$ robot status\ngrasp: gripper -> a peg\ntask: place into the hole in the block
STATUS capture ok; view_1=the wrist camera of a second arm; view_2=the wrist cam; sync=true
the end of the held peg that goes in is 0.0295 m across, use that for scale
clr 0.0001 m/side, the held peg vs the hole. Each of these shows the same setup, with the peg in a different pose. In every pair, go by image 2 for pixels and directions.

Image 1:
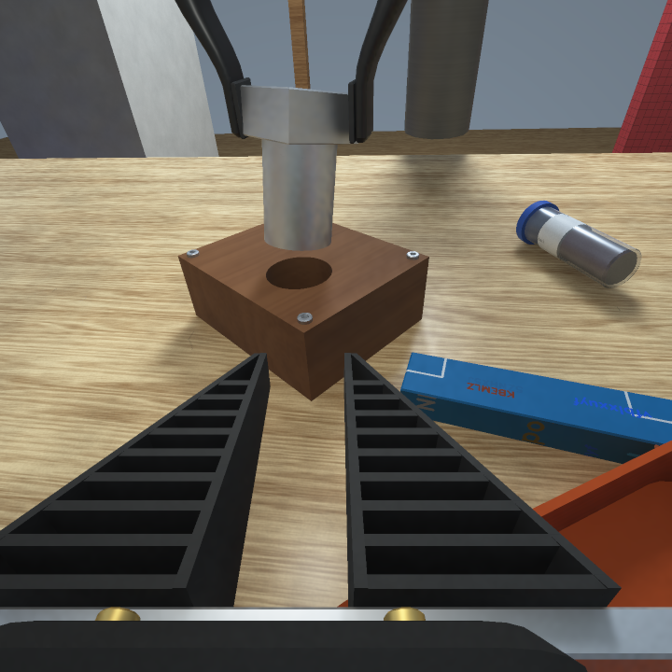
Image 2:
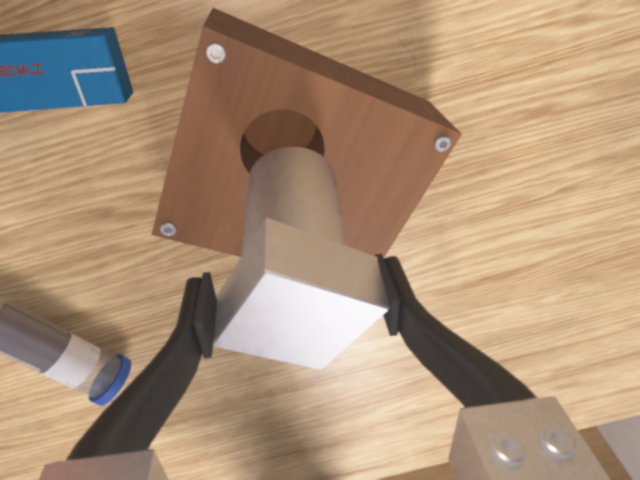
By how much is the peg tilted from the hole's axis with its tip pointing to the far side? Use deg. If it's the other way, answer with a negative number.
-9
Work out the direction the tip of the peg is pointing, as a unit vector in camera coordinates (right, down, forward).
[-0.07, -0.71, 0.70]

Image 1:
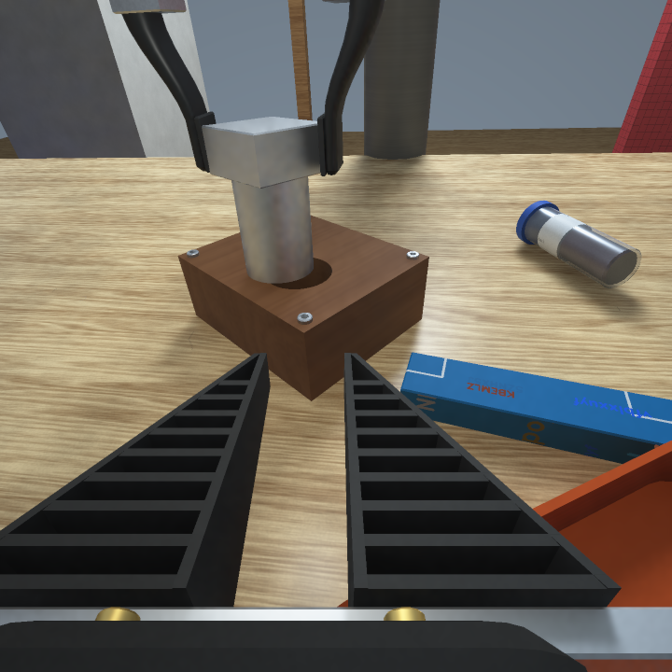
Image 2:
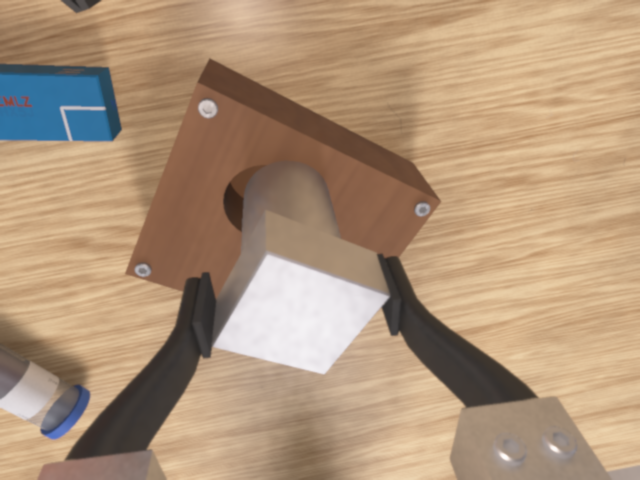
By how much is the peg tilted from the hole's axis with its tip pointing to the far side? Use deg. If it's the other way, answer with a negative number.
-3
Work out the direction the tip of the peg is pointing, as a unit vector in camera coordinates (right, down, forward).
[-0.12, -0.60, 0.79]

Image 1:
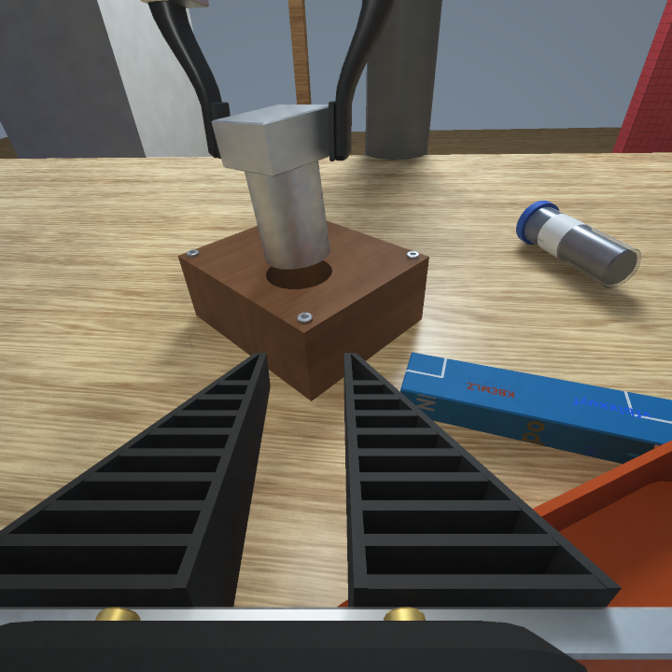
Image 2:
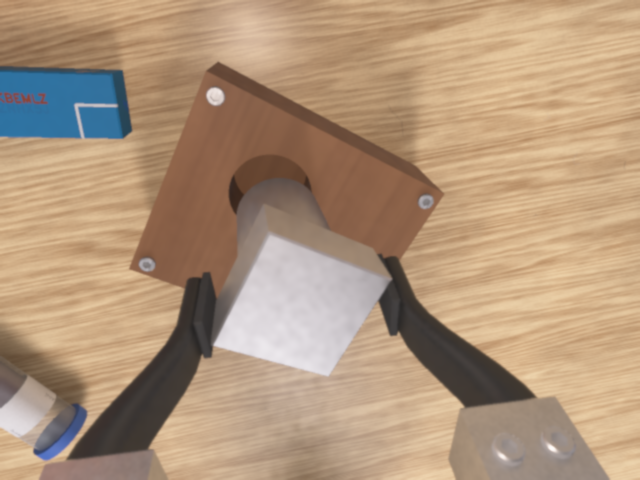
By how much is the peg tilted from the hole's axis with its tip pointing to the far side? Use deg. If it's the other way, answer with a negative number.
0
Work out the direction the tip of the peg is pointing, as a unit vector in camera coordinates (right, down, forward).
[-0.18, -0.44, 0.88]

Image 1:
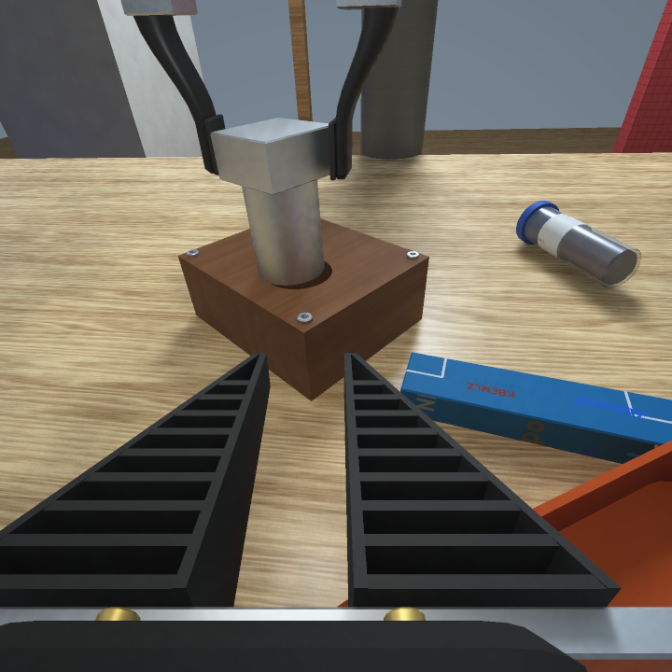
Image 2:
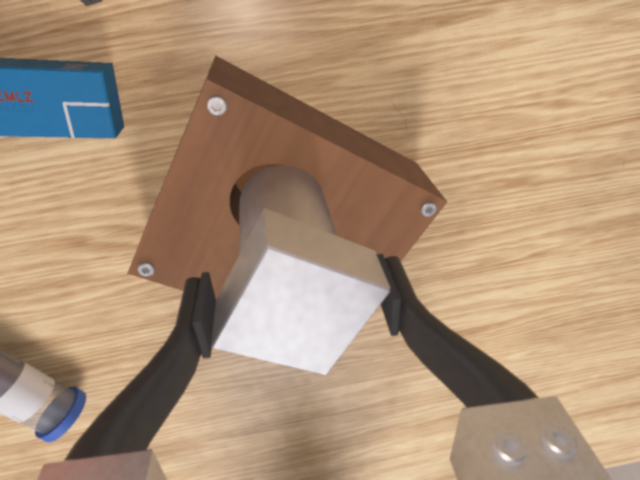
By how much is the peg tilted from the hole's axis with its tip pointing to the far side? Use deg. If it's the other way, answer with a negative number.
0
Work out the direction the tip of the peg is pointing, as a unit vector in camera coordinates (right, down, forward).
[-0.15, -0.55, 0.82]
